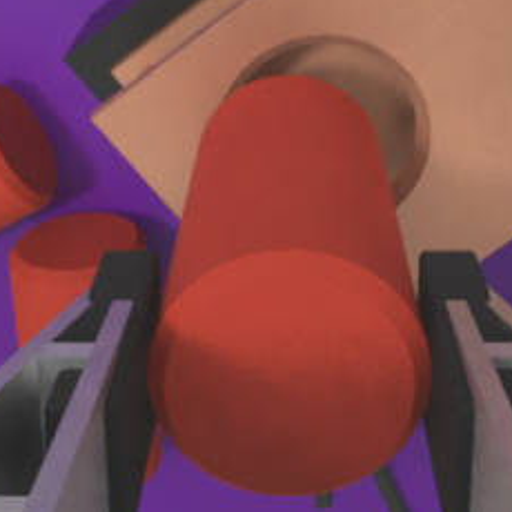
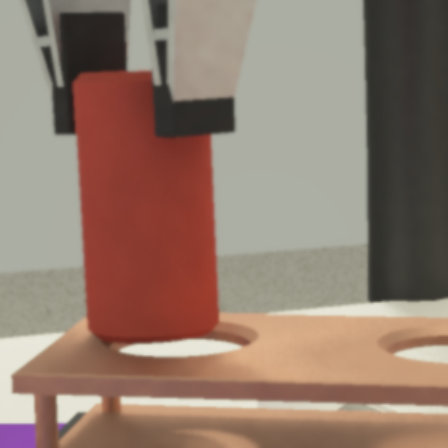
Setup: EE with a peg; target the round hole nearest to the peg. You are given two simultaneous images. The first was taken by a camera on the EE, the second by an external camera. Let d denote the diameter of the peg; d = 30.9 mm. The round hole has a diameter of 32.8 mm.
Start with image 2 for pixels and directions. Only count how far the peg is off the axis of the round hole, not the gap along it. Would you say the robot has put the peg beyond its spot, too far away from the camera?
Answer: Yes
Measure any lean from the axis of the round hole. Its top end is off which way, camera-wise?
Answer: Away from the camera.
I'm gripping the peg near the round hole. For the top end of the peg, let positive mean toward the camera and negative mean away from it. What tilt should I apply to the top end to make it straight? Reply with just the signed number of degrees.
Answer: 2
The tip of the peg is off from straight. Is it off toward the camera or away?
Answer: toward
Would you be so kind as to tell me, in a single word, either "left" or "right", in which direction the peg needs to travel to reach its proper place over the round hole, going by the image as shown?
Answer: right
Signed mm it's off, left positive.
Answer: 6.1 mm
